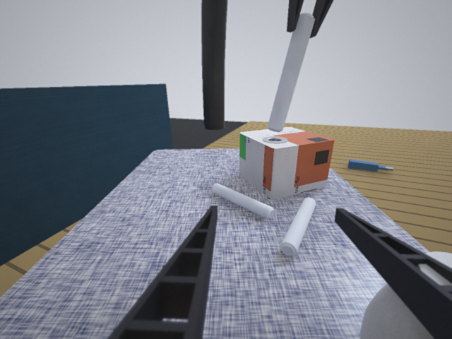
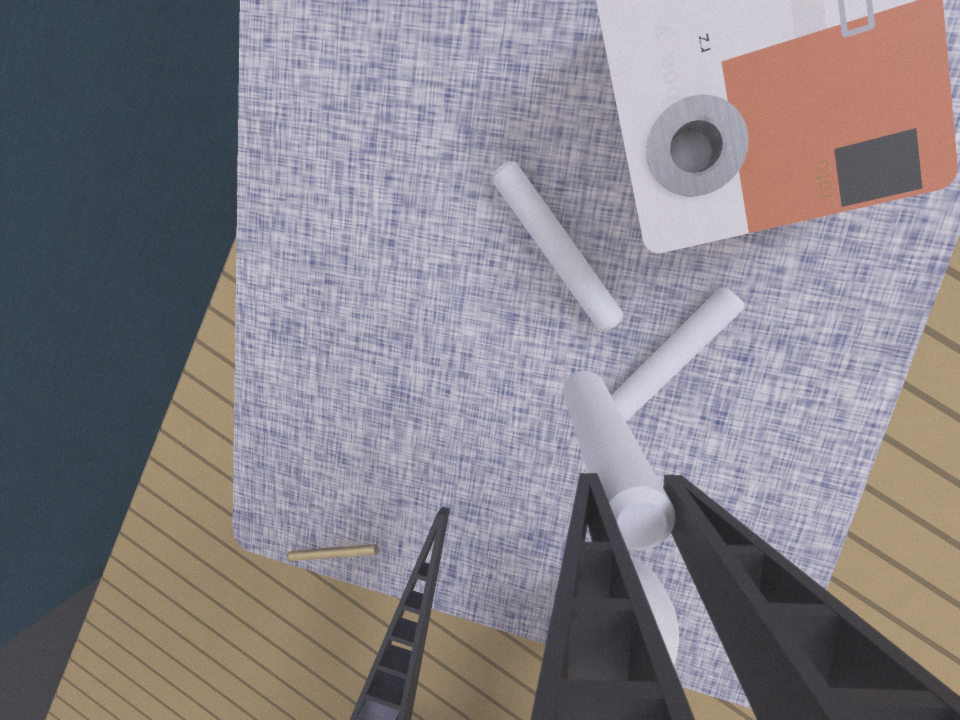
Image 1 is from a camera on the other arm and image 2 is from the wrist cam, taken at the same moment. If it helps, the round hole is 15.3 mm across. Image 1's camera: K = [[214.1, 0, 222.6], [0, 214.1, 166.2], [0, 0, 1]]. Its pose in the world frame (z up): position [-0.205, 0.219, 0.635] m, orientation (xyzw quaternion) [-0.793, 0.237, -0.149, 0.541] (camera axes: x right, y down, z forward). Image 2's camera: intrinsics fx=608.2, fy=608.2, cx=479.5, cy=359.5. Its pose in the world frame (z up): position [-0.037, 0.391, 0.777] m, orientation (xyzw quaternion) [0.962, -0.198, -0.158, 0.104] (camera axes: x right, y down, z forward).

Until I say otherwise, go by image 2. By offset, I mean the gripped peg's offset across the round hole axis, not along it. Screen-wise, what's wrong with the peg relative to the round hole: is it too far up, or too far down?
It's too far down on the screen.

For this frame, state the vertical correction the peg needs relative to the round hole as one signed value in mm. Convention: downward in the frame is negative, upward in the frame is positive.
+71.9 mm

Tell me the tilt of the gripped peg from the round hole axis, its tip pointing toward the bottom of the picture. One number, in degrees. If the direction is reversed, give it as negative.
2

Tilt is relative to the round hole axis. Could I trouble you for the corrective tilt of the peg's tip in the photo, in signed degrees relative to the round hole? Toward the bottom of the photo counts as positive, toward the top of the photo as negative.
-2°

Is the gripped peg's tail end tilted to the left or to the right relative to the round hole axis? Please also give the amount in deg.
right, 13 deg

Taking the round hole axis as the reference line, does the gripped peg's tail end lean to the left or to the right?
right

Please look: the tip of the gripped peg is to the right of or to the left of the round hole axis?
left

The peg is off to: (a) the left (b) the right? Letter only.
a
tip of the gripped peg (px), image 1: (274, 130)
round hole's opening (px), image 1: (274, 139)
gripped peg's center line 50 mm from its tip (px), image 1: (292, 65)
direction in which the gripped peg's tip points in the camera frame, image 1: [-0.20, 0.93, 0.31]
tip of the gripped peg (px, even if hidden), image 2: (583, 389)
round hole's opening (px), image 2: (696, 146)
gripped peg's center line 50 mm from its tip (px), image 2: (610, 452)
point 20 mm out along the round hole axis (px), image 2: (701, 141)
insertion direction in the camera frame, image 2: [0.26, -0.26, 0.93]
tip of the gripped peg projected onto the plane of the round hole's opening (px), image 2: (591, 365)
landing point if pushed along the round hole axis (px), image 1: (272, 161)
